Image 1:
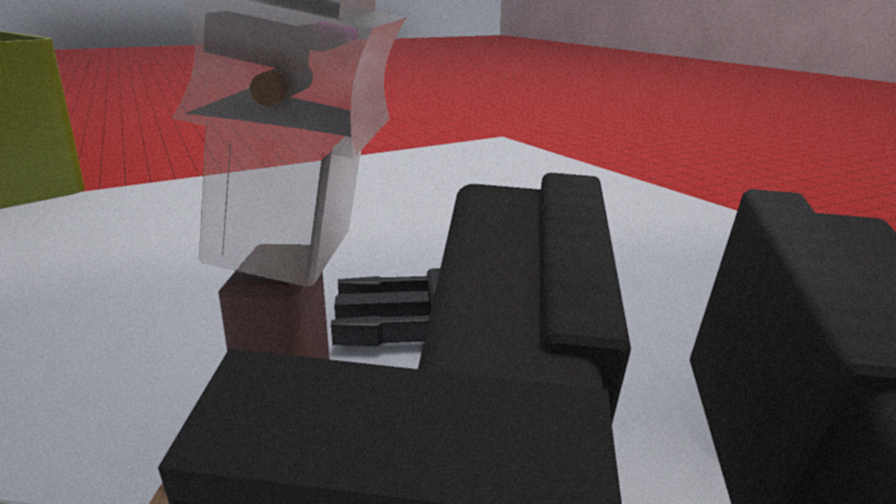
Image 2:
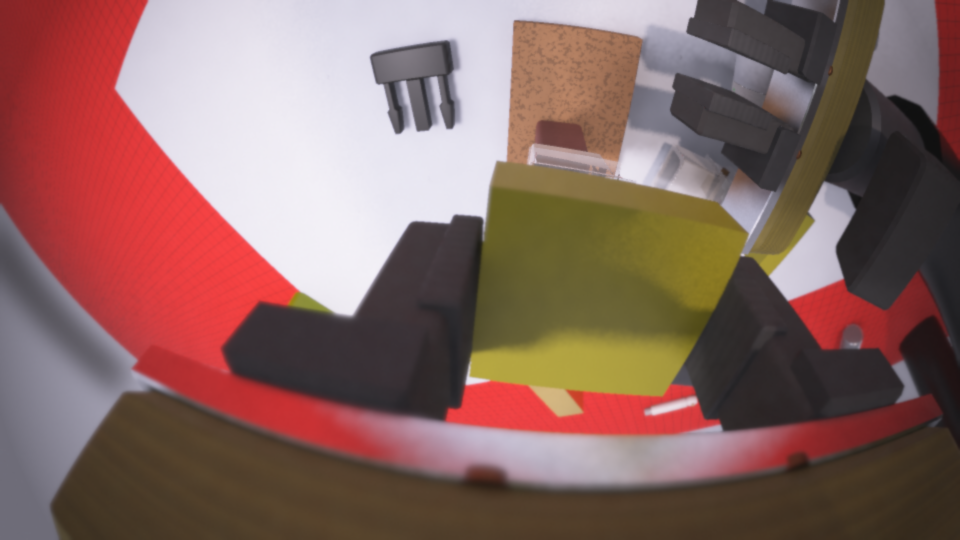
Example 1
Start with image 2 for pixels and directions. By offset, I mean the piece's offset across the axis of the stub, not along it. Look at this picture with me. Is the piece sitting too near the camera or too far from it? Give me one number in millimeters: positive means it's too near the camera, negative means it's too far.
+1.8 mm
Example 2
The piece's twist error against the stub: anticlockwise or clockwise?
The twist error is clockwise.
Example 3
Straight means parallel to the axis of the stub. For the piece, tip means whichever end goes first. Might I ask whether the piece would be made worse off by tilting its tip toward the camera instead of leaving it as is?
No
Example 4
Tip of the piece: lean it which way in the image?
Right
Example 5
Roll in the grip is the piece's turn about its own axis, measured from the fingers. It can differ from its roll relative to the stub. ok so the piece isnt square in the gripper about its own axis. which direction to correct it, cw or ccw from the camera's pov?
ccw
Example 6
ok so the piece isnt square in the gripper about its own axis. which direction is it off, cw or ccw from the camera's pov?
cw
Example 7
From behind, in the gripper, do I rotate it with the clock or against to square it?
against
